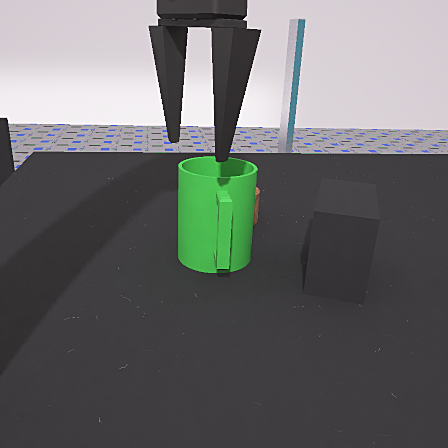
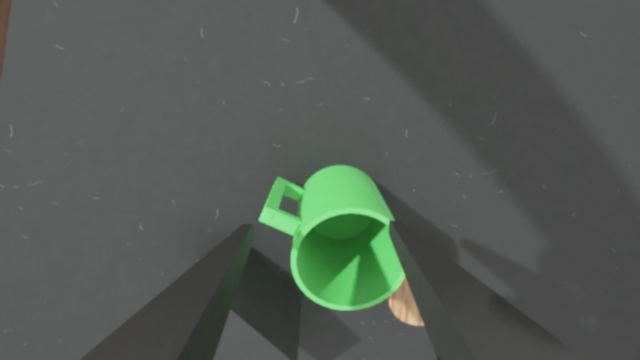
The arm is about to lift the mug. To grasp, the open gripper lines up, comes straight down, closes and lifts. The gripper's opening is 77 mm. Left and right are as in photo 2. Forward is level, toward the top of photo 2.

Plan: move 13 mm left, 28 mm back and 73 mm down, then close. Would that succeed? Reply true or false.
true

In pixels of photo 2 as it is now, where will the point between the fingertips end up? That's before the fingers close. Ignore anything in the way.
(304, 217)

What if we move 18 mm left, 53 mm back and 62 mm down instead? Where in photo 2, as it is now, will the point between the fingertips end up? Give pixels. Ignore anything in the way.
(298, 251)

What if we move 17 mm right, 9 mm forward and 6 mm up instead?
(352, 218)

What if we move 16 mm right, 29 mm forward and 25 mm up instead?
(357, 197)

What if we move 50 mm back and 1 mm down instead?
(321, 299)

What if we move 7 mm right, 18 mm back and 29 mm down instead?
(331, 232)

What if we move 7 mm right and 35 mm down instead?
(330, 204)

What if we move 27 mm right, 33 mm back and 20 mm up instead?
(372, 300)

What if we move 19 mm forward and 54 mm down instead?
(319, 168)
